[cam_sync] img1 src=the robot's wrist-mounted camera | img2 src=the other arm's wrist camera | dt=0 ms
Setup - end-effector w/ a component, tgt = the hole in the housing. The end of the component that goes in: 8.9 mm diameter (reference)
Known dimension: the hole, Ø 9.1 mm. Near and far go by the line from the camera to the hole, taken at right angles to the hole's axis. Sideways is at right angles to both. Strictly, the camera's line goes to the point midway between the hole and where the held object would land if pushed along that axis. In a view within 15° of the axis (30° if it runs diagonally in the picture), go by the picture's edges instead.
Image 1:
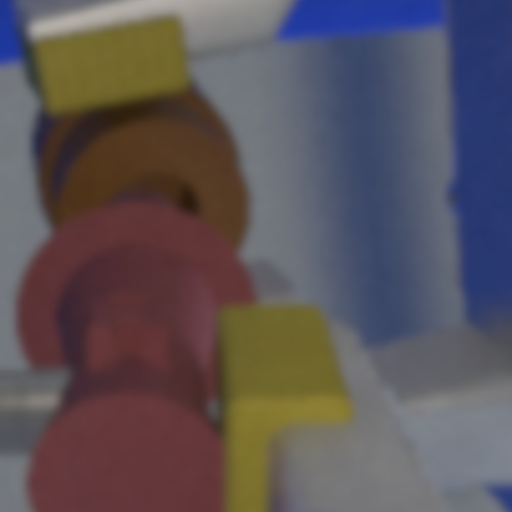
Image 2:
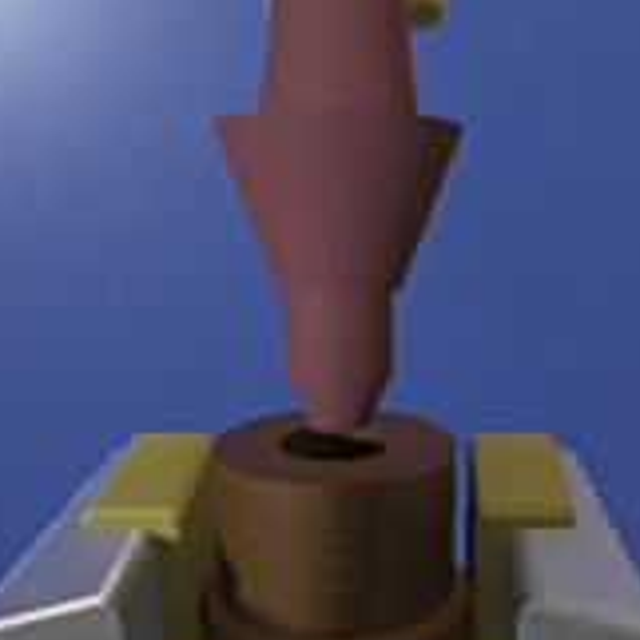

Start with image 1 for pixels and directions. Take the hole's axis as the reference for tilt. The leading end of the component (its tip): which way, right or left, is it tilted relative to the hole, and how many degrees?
Right, 7.5°
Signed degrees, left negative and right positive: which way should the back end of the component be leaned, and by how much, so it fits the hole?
+7.5°
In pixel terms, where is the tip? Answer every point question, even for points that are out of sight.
(140, 219)
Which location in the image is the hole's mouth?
(155, 215)
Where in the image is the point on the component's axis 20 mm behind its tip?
(137, 299)
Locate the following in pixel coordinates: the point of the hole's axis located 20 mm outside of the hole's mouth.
(186, 289)
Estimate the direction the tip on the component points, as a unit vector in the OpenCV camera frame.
[-0.01, -0.35, 0.94]
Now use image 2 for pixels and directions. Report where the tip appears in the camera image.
(338, 427)
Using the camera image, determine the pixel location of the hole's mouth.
(335, 442)
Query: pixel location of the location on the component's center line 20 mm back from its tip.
(338, 176)
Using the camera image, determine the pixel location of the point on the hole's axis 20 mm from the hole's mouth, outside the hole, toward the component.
(333, 188)
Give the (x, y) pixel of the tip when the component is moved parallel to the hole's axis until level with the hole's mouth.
(338, 436)
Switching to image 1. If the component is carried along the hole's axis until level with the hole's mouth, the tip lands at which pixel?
(139, 217)
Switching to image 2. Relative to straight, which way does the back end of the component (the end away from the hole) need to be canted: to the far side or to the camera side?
Camera side
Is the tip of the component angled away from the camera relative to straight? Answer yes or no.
no
